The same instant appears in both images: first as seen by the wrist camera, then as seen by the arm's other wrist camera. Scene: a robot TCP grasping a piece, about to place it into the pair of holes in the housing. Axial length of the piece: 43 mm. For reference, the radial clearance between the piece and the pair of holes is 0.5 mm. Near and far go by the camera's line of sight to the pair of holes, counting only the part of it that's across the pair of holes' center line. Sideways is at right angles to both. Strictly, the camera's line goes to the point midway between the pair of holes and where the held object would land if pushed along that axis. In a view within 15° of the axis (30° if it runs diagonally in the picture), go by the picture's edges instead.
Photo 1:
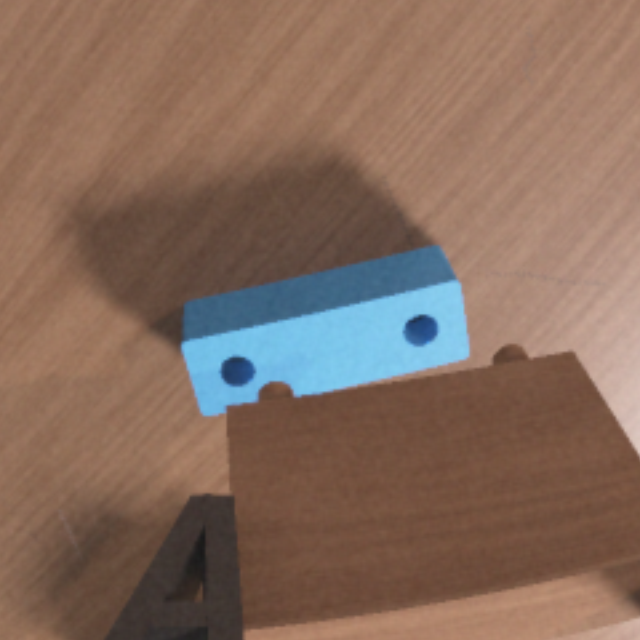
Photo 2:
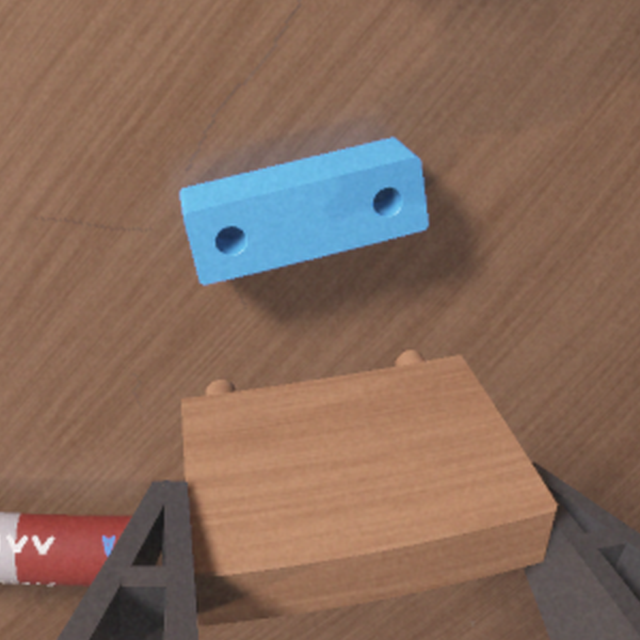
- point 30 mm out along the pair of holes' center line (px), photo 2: (351, 295)
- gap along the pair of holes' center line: 29.8 mm
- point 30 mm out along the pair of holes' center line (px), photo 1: (352, 466)
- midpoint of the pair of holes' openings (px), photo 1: (328, 351)
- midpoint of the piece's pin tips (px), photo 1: (393, 376)
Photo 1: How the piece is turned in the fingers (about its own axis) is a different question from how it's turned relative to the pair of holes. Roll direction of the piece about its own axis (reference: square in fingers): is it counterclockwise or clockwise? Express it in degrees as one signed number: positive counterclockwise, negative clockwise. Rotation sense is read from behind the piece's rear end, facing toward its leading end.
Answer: +9
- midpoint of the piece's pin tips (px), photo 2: (316, 376)
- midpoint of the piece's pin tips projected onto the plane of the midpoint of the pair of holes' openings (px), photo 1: (360, 272)
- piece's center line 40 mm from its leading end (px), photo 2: (376, 558)
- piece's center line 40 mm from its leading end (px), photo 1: (466, 605)
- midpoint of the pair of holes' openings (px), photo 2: (310, 221)
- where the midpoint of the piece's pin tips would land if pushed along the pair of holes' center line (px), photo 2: (284, 291)
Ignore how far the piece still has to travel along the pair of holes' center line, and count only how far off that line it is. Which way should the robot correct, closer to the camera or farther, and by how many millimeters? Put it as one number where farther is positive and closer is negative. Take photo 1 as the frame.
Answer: +12.6 mm
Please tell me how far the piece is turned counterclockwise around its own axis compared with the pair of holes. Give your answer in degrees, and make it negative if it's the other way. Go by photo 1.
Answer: -6
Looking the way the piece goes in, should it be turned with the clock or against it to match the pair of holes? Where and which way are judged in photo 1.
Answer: Against it
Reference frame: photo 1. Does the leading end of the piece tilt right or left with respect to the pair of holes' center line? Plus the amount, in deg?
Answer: left, 1°
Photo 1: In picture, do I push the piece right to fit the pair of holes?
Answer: No
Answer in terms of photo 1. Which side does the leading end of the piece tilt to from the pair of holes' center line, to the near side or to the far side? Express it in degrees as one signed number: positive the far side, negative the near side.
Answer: -1
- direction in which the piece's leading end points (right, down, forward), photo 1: [0.02, -0.34, 0.94]
